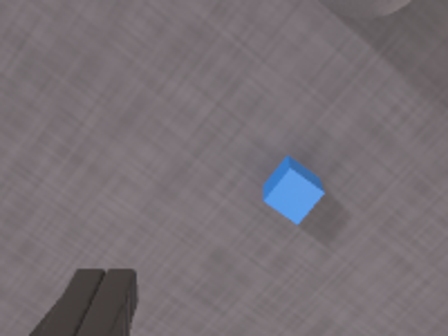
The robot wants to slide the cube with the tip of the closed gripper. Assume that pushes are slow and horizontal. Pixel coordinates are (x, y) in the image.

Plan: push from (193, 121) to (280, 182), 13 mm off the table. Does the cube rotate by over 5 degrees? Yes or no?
No
